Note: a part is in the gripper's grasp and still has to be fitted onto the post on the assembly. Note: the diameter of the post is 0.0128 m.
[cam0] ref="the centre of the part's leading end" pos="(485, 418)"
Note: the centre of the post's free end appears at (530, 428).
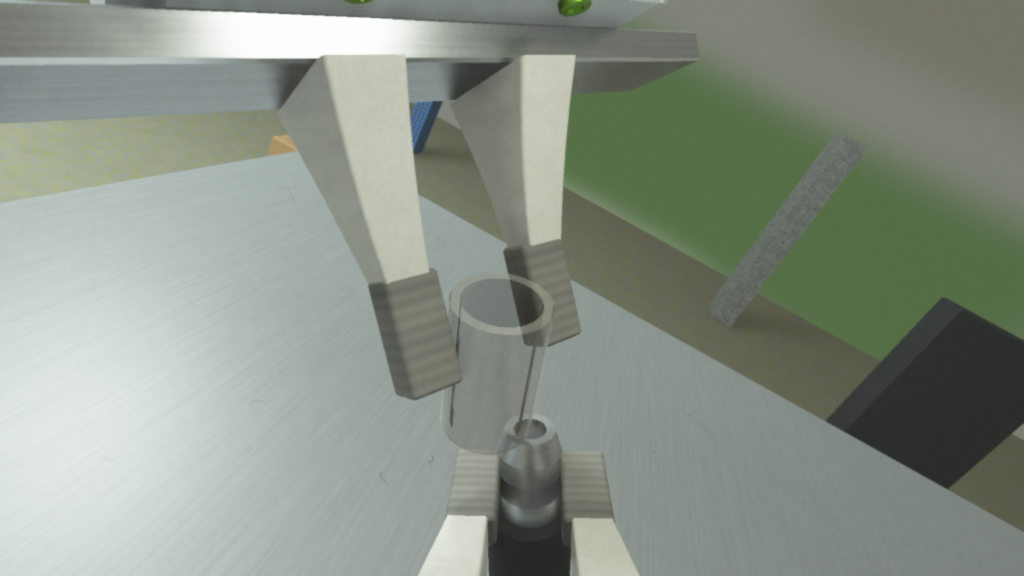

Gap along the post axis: 5.5 mm
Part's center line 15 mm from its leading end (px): (494, 356)
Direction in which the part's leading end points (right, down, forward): [-0.13, 0.83, 0.55]
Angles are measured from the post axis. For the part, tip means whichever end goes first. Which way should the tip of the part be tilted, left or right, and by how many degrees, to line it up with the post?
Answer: Right, 8 degrees
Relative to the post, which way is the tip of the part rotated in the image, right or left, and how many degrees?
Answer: Left, 8 degrees
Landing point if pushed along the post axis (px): (486, 442)
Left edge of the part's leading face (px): (440, 415)
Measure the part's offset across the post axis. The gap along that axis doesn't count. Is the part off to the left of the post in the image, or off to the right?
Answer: It's off to the left.
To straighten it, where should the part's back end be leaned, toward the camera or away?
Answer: It should be leaned away from the camera.
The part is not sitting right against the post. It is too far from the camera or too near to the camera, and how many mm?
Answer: Too near to the camera, by 3.9 mm.
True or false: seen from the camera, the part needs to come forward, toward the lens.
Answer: False
